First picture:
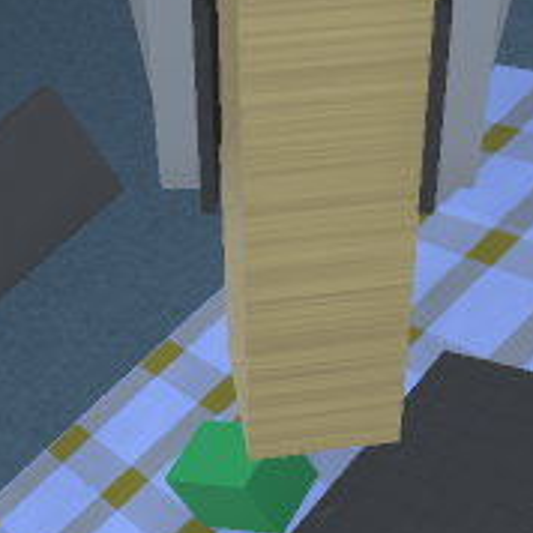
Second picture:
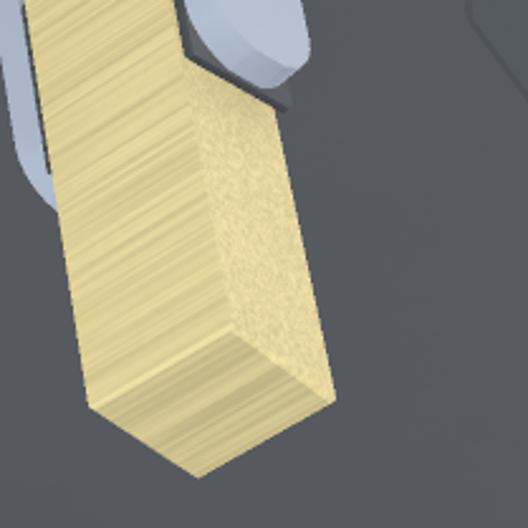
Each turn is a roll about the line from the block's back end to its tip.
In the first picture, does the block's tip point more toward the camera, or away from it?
Away
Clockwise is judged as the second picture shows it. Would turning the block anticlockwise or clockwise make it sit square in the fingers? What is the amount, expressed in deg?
Anticlockwise, 9°
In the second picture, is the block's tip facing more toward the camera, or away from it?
Toward
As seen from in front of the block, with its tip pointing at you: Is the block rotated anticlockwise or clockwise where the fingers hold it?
Clockwise
